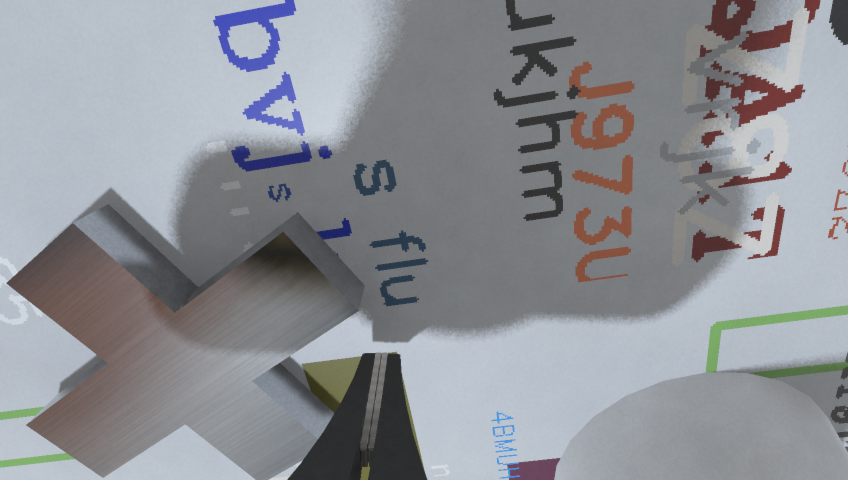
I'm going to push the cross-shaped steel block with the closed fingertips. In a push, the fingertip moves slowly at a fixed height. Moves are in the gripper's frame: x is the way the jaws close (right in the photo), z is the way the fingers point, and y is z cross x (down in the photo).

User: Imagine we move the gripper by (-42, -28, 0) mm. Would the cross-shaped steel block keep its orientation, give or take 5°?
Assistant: No

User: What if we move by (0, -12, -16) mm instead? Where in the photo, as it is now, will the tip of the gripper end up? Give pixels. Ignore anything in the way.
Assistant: (374, 363)

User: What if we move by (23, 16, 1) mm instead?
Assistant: (467, 405)
